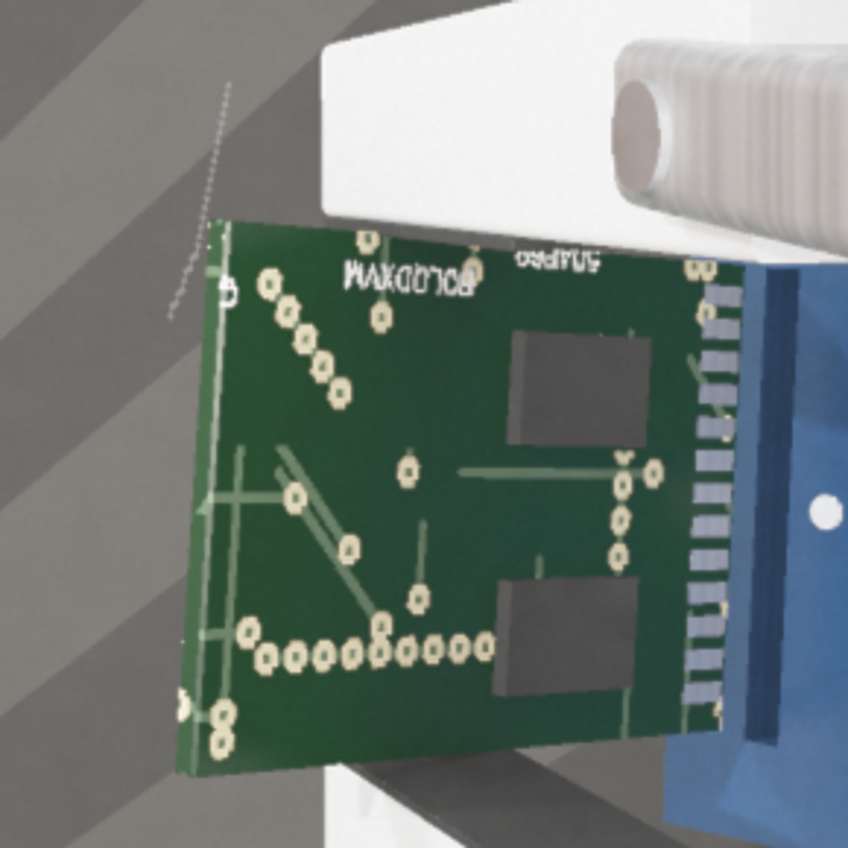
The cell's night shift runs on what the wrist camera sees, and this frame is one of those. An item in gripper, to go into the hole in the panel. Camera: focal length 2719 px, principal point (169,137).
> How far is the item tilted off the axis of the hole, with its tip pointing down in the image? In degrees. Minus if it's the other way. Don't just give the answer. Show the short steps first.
Tip at (724,495)
30 mm back along its center line: (379,495)
If it were straight, that would be at (400,503)
The difference has a component of 8.5 px up in the image
At about 18.65 px/mm, that's 8.5 / 18.65 = 0.5 mm
Its tail end leans asin(0.5 / 30) = 1° that way, so its tip points down in the image
Answer: 1

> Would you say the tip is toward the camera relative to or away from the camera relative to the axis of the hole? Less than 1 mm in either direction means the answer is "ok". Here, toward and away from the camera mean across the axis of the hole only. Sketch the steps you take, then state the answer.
Tip at (724,495), hole at (772,505)
Gap along the axis ≈ 2.8 mm
Pushed straight in, it lands at (751,494)
Its miss has a component of 20.4 px away from the camera
Scale that way ≈ 13.66 px/mm
Offset = 20.4 / 13.66 = 1.5 mm
Answer: away

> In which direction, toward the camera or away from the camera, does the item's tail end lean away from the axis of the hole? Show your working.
If it were straight, the item would be seen about 35° from end-on
It's seen about 38° from end-on
Its tail end leans 38 - 35 = 3° away from the camera, so its tip points toward the camera
Answer: away

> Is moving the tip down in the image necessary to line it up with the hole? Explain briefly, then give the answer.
Tip at (724,495), hole at (772,505)
Gap along the axis ≈ 2.8 mm
Pushed straight in, it lands at (751,494)
Its miss has a component of 11.4 px up in the image
Scale that way ≈ 16.3 px/mm
Offset = 11.4 / 16.3 = 0.7 mm
Answer: yes
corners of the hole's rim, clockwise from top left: (766,268), (799,269), (778,747), (744,740)
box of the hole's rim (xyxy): [744, 268, 799, 747]
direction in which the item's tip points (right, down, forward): [0.76, 0.08, 0.65]
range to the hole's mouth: 17.3 cm
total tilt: 3 degrees
